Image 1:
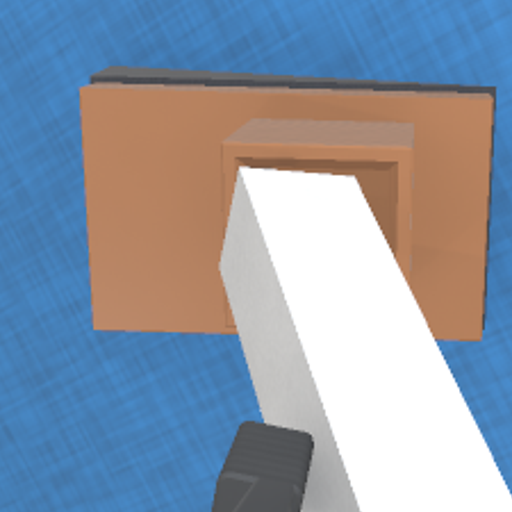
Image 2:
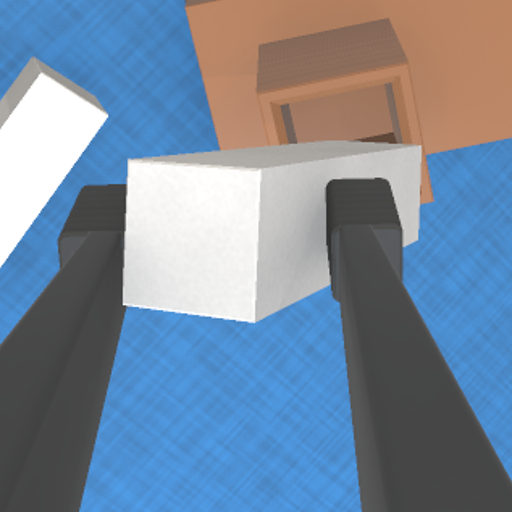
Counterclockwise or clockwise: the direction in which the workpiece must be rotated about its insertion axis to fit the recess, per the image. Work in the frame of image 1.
counterclockwise
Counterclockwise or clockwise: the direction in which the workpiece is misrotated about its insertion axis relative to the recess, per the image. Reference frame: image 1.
clockwise
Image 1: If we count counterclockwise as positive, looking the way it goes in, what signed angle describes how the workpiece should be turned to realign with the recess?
11°
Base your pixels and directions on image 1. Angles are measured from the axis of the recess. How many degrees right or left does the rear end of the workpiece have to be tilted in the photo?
17° left.
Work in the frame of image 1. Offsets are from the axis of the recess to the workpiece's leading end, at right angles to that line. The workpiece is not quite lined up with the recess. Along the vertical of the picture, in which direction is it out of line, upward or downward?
Upward
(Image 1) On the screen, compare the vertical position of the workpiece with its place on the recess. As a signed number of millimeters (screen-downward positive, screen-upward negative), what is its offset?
-5.4 mm
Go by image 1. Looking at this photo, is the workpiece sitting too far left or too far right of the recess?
It's sitting too far left.
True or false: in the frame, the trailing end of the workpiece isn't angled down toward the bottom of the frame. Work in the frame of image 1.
False
